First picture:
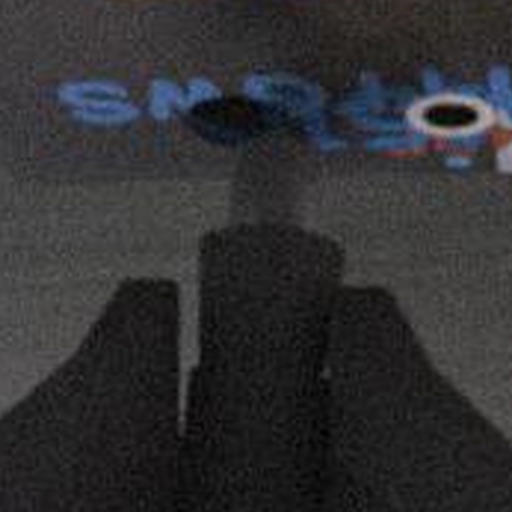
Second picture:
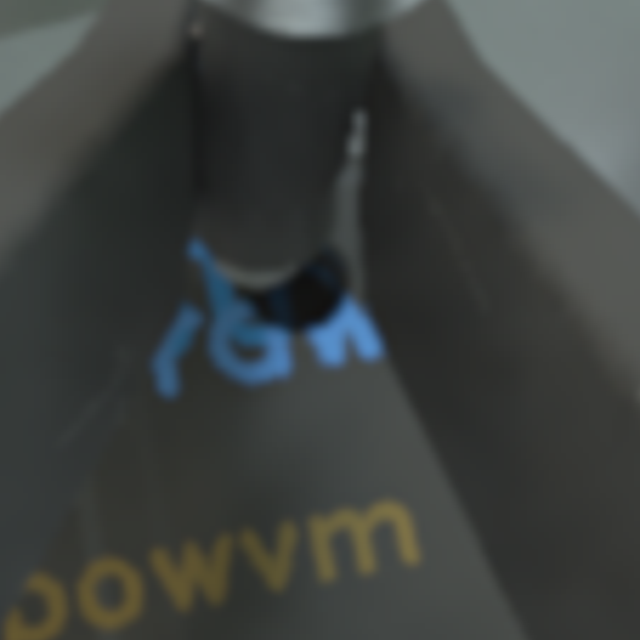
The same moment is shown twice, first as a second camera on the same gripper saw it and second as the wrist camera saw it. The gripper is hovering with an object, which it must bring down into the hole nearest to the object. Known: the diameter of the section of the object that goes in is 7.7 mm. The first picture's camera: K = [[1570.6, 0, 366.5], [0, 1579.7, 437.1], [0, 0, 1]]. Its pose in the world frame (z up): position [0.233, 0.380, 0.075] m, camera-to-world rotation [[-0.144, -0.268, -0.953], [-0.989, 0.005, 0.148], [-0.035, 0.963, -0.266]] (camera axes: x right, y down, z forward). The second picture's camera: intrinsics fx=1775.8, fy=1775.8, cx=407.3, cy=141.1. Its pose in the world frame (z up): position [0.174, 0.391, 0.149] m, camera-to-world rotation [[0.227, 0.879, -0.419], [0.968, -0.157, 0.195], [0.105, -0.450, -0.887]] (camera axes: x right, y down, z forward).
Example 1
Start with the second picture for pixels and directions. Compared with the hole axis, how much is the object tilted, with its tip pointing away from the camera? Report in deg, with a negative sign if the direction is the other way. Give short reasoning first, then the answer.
Tip at (253, 248)
30 mm back along its center line: (283, 59)
If it were straight, that would be at (267, 61)
The difference has a component of 3.3 px further from the camera
At about 13.71 px/mm, that's 3.3 / 13.71 = 0.2 mm
Its back end leans asin(0.2 / 30) = 0° that way
Answer: 0
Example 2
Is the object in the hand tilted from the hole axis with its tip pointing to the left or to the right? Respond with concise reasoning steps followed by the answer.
Tip at (253, 248)
30 mm back along its center line: (283, 59)
If it were straight, that would be at (267, 61)
The difference has a component of 16.2 px to the right
At about 15.78 px/mm, that's 16.2 / 15.78 = 1.0 mm
Its back end leans asin(1.0 / 30) = 2° that way, so its tip points to the left
Answer: left
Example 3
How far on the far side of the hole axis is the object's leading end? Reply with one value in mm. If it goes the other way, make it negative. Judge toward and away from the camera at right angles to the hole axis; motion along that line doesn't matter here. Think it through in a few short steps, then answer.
The second picture: tip at (253, 248), hole at (296, 283)
The first picture: tip at (281, 151), hole at (239, 122)
Let g be the gap along the axis, d the offset away from the second picture's camera, and s the offset to the right in the second picture
s ≈ -3.6 mm
In the second picture it looks 2.3 mm out along the axis: 0.38 g + 0.92 d + 0.03 s = 2.3
In the first picture it looks 1.9 mm out along the axis: 0.9 g + 0.44 d - 0.02 s = 1.9
Solving: g = 0.9 mm, d = 2.2 mm
Answer: 2.2
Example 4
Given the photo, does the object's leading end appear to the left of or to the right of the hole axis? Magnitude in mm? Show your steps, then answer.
Tip at (253, 248), hole at (296, 283)
Gap along the axis ≈ 1.0 mm
Pushed straight in, it lands at (253, 253)
Its miss has a component of 45.9 px to the left
Scale that way ≈ 12.72 px/mm
Offset = 45.9 / 12.72 = 3.6 mm
Answer: 3.6 mm left
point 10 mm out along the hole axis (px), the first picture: (231, 241)
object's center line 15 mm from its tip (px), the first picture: (265, 328)
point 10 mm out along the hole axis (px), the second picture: (303, 231)
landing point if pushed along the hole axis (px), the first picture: (282, 139)
